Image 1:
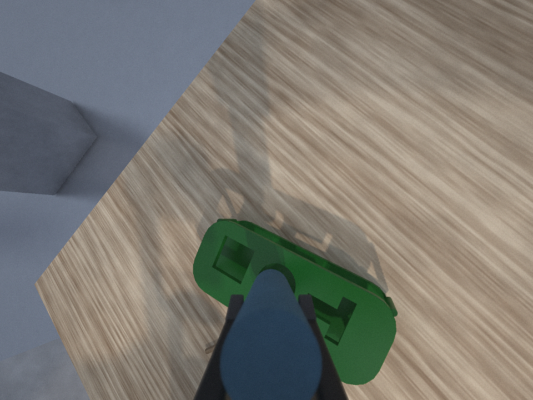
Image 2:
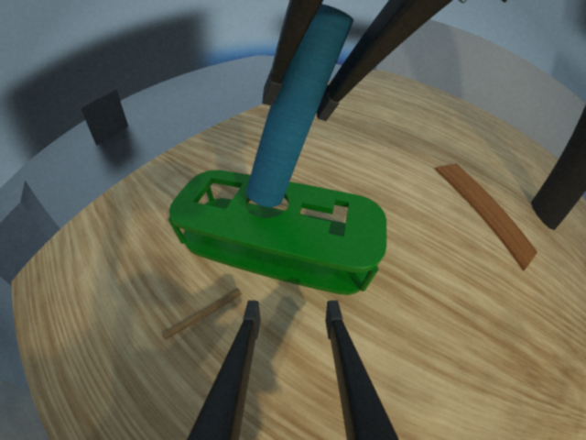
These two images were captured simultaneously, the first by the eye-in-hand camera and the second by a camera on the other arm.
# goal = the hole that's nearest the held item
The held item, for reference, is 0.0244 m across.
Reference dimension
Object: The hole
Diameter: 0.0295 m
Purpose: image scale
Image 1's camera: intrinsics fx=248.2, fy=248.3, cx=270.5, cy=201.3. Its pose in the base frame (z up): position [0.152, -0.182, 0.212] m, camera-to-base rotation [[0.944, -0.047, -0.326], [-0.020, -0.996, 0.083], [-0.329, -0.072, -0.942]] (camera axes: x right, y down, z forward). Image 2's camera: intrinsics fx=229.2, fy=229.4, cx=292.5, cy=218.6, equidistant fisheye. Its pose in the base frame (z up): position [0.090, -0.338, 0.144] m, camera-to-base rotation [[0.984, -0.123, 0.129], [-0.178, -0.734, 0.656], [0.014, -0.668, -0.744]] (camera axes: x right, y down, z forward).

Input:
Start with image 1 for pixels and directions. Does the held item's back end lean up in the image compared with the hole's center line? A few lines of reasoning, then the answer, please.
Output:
Tip at [271, 287]
50 mm back along its center line: [271, 302]
If it were straight, that would be at [238, 312]
The difference has a component of 10.9 px up in the image
At about 2.05 px/mm, that's 10.9 / 2.05 = 5.3 mm
Its back end leans asin(5.3 / 50) = 6° that way, so its tip points down in the image
Answer: Yes
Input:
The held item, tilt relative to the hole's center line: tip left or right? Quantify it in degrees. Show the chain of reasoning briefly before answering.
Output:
Tip at [271, 287]
50 mm back along its center line: [271, 302]
If it were straight, that would be at [238, 312]
The difference has a component of 30.2 px right
At about 1.85 px/mm, that's 30.2 / 1.85 = 16.3 mm
Its back end leans asin(16.3 / 50) = 19° that way, so its tip points left
Answer: Left, 19°
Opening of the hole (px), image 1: [275, 284]
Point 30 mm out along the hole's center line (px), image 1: [260, 295]
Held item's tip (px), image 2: [264, 195]
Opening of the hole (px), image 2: [267, 201]
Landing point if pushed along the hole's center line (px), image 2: [265, 202]
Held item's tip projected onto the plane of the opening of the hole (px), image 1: [274, 284]
